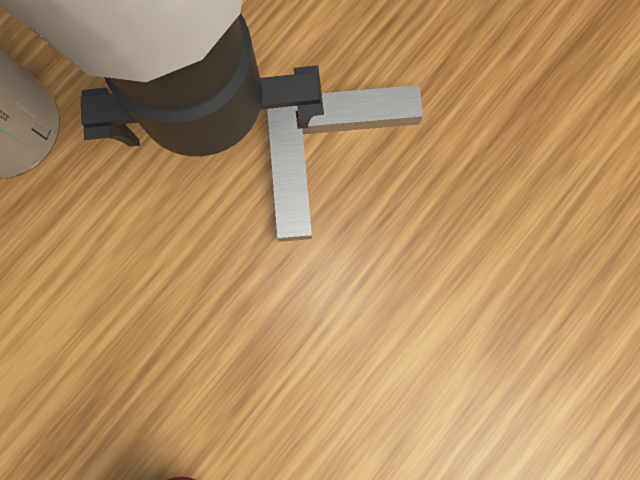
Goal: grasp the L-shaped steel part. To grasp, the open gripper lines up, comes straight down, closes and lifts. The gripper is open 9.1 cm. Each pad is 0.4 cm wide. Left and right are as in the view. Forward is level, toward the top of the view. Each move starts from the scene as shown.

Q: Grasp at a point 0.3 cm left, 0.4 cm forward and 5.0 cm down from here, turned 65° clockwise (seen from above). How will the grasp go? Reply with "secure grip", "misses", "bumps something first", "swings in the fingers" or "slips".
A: misses

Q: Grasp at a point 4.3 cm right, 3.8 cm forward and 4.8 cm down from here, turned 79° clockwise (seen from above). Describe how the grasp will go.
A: It's held firmly, and lifts cleanly.
